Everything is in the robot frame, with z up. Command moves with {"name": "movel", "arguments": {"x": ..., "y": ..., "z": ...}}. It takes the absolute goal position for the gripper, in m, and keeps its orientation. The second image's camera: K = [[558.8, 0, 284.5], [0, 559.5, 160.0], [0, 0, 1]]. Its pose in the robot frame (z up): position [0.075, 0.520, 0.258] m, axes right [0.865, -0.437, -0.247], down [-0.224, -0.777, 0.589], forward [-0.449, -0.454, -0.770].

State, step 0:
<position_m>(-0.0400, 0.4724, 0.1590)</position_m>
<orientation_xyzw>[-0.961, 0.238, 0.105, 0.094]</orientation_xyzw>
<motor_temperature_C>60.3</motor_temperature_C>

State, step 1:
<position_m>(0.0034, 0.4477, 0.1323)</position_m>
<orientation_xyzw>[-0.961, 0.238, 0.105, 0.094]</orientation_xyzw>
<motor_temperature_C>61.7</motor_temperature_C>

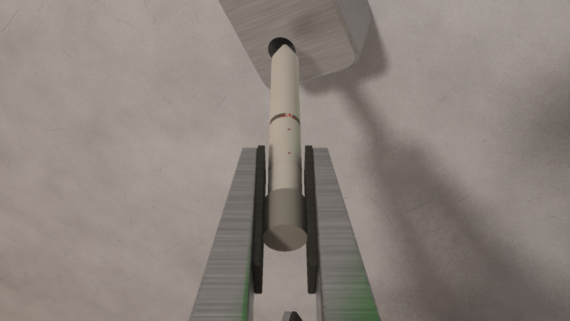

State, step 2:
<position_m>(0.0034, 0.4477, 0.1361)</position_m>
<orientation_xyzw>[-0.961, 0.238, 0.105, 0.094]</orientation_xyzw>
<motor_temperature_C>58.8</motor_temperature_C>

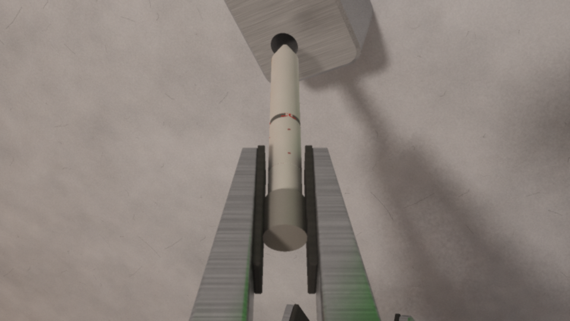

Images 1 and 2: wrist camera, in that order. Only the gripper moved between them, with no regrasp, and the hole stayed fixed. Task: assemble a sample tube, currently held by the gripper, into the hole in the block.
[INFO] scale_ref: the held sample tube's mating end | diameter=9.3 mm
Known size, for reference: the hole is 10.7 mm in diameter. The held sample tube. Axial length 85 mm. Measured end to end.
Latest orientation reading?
[-0.961, 0.238, 0.105, 0.094]
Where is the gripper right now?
(0.0034, 0.4477, 0.1361)
